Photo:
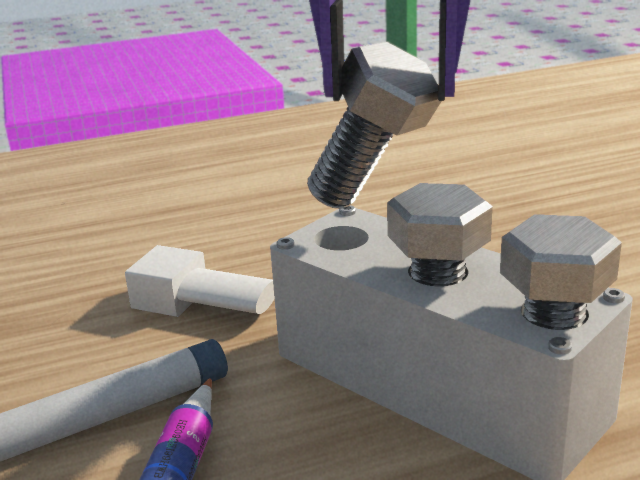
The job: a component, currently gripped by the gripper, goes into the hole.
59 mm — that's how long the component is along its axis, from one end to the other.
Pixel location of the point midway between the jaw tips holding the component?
(390, 95)

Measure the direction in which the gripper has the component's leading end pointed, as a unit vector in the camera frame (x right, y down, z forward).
[-0.40, 0.68, 0.61]

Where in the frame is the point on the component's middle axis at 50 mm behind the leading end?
(388, 89)

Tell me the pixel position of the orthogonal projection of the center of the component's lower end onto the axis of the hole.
(339, 195)

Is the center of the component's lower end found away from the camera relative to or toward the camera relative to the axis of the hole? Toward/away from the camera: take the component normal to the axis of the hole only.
Away

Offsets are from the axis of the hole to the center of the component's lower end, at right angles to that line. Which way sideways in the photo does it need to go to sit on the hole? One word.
right

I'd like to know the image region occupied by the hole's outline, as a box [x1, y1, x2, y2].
[314, 225, 368, 250]

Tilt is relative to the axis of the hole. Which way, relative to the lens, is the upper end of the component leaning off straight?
Toward the lens

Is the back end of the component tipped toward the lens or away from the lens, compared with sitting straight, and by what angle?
Toward the lens, 16°

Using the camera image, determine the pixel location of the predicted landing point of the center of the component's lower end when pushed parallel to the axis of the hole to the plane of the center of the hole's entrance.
(331, 234)

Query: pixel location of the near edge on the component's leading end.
(327, 206)

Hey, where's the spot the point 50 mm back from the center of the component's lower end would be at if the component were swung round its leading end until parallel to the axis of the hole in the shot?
(323, 63)

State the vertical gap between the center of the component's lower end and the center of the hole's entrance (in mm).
18.2 mm

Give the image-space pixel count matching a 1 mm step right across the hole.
2.6

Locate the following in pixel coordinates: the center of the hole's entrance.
(341, 237)

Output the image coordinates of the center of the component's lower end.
(329, 191)
